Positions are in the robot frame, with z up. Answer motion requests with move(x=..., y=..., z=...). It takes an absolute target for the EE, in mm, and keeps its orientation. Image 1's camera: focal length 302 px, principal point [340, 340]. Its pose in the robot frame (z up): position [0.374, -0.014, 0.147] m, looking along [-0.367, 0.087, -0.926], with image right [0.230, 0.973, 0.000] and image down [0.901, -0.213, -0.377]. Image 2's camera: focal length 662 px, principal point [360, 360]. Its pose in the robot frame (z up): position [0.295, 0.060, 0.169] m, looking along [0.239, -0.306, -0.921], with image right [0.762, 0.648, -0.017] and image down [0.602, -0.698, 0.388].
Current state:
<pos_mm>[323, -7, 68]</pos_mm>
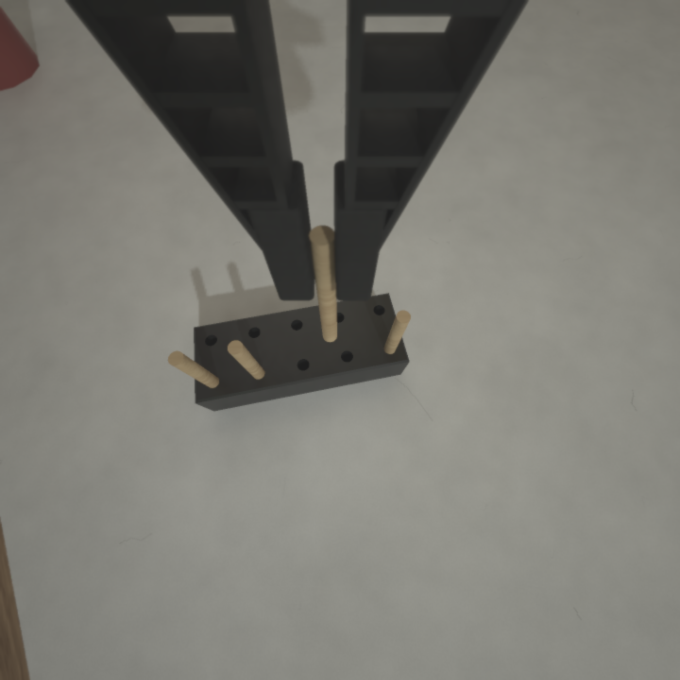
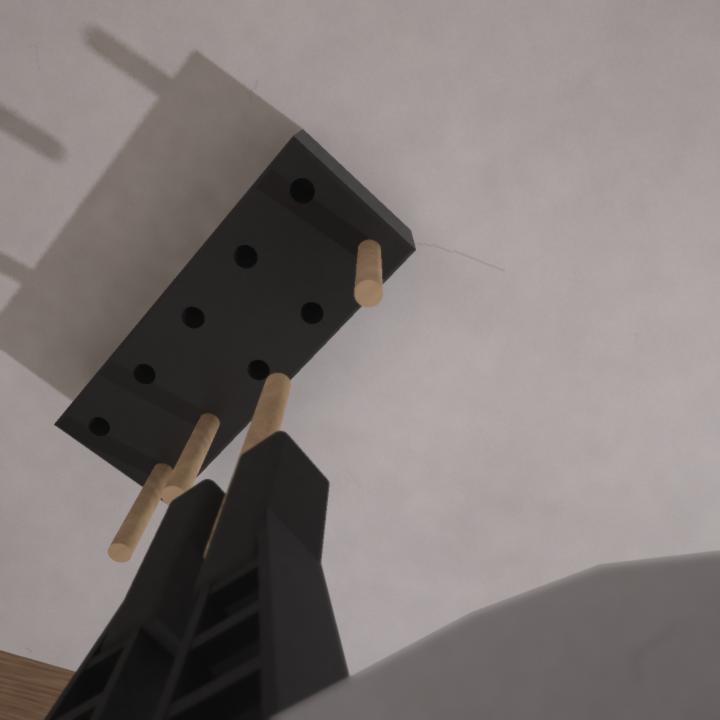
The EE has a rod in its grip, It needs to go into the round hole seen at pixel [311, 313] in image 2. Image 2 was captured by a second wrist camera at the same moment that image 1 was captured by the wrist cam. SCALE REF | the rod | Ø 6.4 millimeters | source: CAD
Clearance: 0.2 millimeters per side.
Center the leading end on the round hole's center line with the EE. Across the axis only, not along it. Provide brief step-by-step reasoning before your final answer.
Now at [323, -7, 68]
Move by [0, 9, 0]
x: 323 + 0 = 323
y: -7 + 9 = 2
z: 68 + 0 = 68
Answer: move(x=323, y=2, z=68)
